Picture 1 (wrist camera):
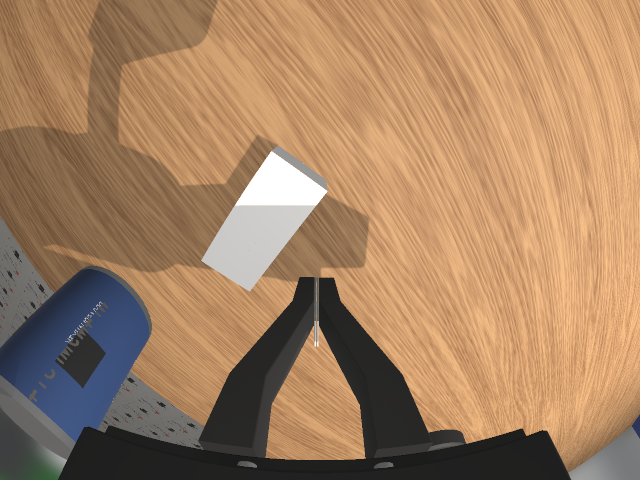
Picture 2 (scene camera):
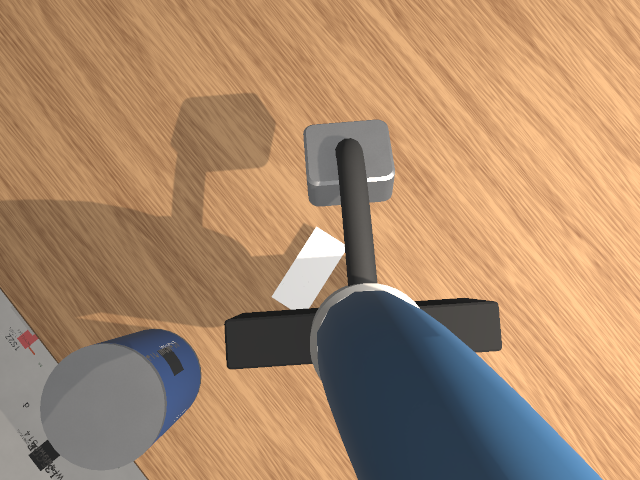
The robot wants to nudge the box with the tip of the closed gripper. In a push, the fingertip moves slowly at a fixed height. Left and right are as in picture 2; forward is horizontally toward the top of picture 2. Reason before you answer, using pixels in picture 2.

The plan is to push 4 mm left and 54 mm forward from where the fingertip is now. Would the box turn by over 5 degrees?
Center of mass: (310, 271)
Path: (347, 316) to (342, 244)
Looking along the push, its line passes 26 mm right of the center of mass.
Pushing on the right turns it counterclockwise.
Answer: Yes.
